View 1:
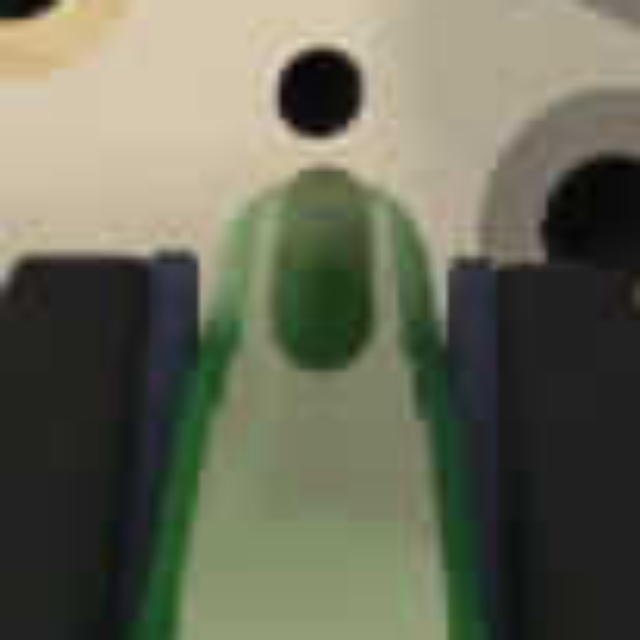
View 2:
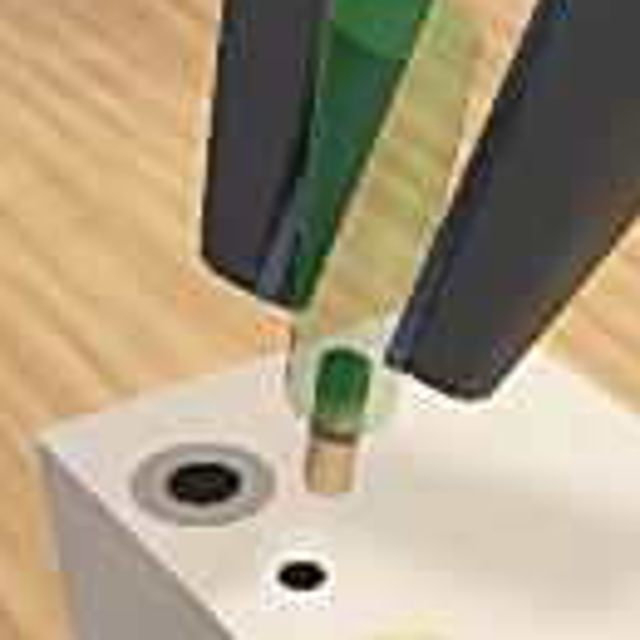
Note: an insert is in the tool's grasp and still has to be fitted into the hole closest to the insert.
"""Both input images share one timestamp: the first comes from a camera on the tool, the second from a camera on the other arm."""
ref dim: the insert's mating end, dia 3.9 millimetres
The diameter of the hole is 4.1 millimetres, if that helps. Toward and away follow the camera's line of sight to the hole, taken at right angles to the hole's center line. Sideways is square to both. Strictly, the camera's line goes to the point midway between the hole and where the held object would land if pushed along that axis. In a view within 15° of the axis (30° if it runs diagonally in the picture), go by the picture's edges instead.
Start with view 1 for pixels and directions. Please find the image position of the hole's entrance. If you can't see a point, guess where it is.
[320, 93]
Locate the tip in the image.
[325, 212]
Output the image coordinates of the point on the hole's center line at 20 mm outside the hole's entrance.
[414, 263]
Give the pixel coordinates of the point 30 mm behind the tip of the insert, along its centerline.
[314, 585]
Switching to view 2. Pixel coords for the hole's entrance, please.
[301, 575]
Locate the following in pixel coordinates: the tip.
[326, 481]
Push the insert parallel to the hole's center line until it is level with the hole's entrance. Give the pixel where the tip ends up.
[328, 565]
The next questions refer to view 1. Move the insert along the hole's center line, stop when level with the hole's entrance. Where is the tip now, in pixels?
[293, 146]
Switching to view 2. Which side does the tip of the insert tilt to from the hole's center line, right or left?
Left
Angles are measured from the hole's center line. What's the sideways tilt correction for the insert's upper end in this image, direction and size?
Left, 8.7°
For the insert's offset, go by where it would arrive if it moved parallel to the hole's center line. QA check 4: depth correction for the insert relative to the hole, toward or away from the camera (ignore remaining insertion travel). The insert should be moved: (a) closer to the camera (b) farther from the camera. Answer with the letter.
a
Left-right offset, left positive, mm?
-2.2 mm
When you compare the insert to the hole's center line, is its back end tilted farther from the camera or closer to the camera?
Closer
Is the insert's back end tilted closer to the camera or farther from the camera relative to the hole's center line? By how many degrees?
Closer, 6.3 degrees
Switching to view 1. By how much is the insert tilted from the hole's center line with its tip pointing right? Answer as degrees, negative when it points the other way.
9.1
